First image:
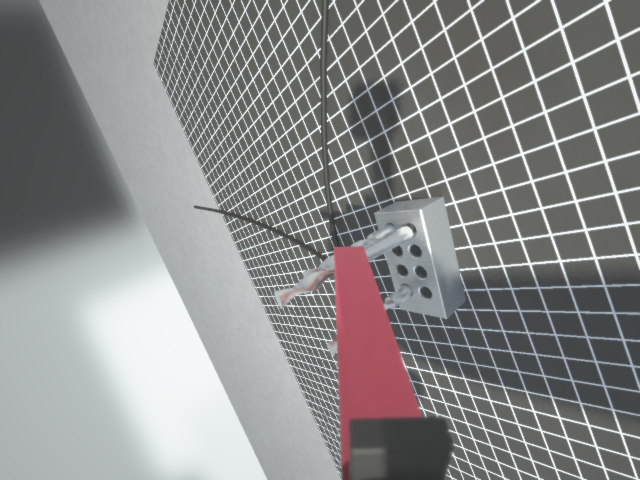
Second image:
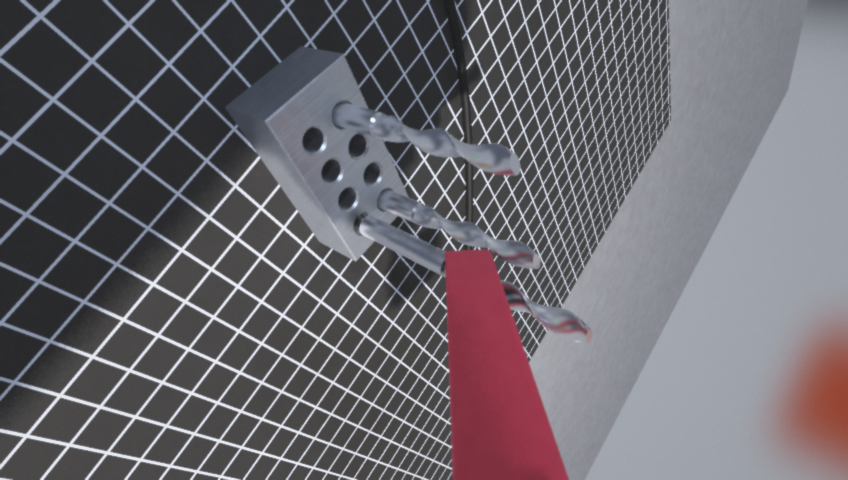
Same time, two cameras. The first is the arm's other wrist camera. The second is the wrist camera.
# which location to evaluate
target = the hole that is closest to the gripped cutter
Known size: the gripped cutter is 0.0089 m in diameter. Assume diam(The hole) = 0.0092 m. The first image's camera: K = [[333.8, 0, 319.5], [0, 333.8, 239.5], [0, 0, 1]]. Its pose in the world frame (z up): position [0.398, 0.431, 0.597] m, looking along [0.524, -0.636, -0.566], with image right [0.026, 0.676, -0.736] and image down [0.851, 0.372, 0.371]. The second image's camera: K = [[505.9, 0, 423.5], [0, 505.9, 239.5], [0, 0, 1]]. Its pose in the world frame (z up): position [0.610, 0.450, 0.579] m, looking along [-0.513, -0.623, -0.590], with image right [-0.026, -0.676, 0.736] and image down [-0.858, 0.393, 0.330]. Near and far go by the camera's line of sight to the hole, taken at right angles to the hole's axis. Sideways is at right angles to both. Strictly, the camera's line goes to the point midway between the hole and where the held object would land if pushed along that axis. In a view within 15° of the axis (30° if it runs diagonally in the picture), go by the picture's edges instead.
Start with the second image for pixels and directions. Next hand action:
Swing the gripped cutter's rear end 2° nearer to the camera, pivoting on its leading end. Move the gripped cutter 0.9 mm further from the camera. Then push it straight in.
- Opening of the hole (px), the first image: [409, 229]
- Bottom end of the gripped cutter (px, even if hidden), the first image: [407, 232]
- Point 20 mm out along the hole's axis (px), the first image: [390, 241]
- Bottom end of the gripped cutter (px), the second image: [366, 224]
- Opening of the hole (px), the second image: [363, 224]
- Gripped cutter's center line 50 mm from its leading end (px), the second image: [459, 271]
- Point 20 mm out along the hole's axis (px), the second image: [396, 239]
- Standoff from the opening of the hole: 2.5 mm
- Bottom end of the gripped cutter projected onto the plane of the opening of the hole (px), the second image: [362, 222]
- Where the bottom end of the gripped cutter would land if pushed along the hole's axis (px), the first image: [409, 231]
